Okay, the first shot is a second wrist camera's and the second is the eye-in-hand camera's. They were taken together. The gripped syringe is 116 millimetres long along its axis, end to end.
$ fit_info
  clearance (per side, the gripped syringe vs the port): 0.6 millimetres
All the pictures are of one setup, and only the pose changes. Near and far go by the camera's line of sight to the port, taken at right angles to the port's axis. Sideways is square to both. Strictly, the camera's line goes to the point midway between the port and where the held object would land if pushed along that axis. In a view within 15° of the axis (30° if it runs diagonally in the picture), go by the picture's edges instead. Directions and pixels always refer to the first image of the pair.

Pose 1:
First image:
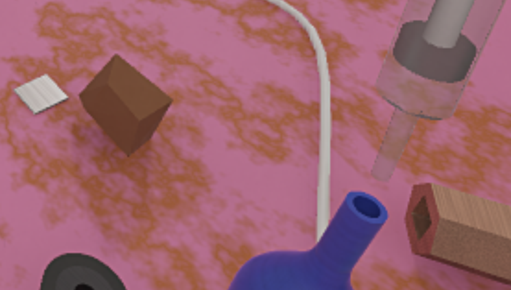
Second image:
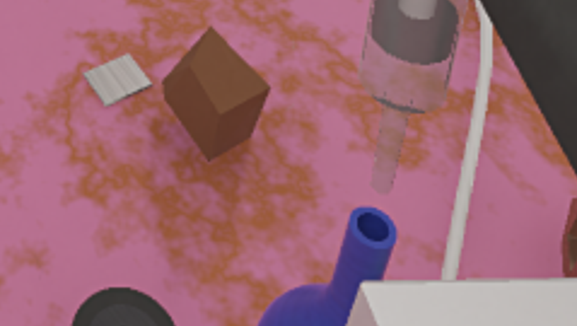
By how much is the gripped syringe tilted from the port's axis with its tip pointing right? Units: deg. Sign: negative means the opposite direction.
5
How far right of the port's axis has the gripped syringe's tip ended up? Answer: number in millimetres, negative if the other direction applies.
-0.9
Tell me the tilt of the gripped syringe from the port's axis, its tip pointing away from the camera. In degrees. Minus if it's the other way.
-4
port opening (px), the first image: x=366, y=206

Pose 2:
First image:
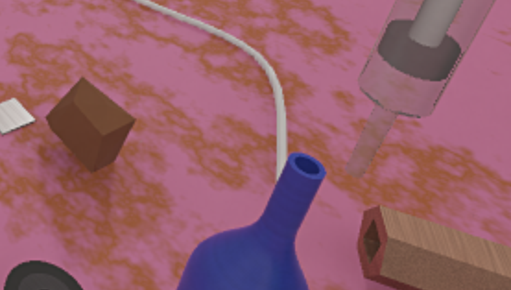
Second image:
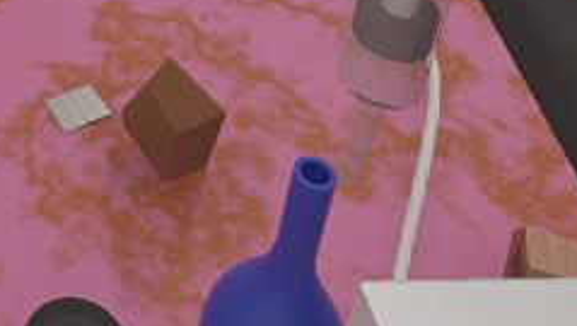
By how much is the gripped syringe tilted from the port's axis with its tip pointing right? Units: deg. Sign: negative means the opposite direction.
0
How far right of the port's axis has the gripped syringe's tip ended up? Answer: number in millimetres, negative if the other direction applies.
8.1
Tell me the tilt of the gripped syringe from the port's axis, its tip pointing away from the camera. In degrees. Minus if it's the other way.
0
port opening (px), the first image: x=306, y=165

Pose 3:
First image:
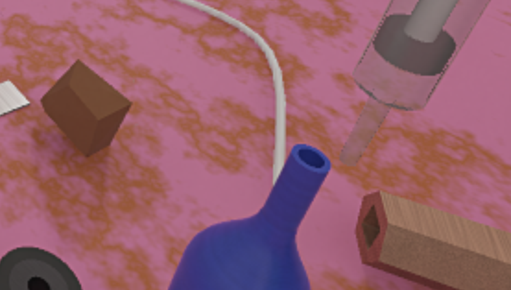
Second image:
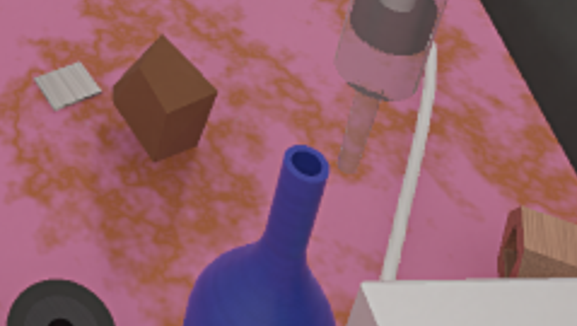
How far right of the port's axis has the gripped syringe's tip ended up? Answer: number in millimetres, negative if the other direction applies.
5.8
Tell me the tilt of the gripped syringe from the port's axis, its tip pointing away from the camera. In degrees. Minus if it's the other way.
1
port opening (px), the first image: x=311, y=158

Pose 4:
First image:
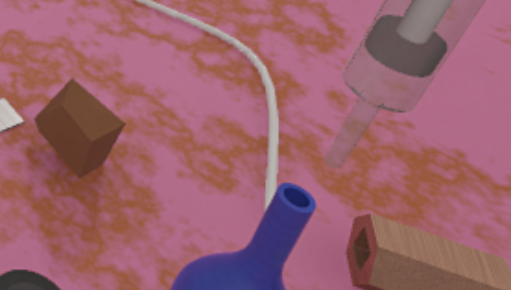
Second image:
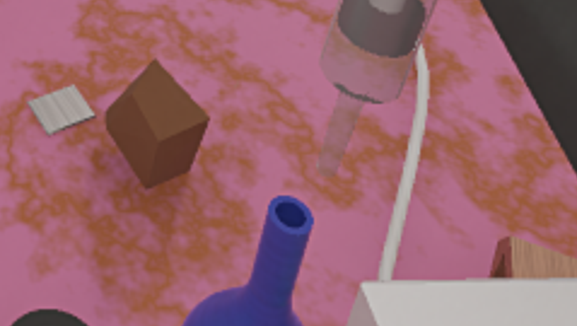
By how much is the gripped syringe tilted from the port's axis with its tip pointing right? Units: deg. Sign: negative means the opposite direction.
-2
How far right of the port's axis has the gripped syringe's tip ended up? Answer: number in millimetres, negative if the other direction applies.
2.7
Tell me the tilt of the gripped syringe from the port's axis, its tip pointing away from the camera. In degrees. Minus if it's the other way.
-2
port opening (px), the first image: x=296, y=197

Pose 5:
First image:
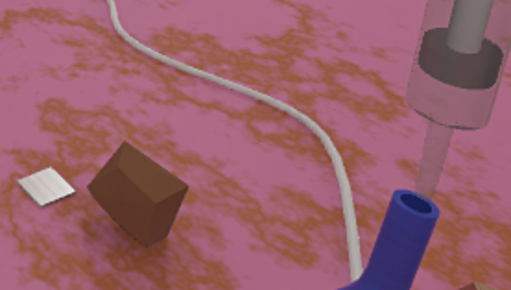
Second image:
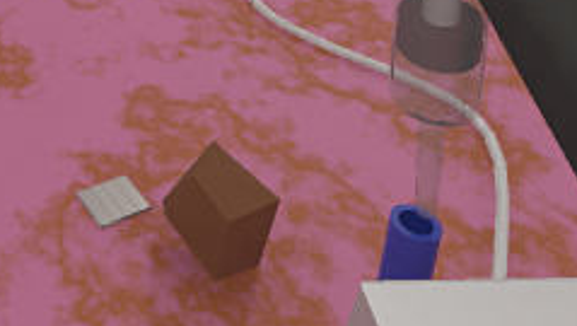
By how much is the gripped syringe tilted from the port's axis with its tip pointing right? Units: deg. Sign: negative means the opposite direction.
3
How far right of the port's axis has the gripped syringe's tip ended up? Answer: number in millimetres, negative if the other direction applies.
0.6
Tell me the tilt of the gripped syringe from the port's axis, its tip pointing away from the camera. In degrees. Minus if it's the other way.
7
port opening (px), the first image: x=415, y=203
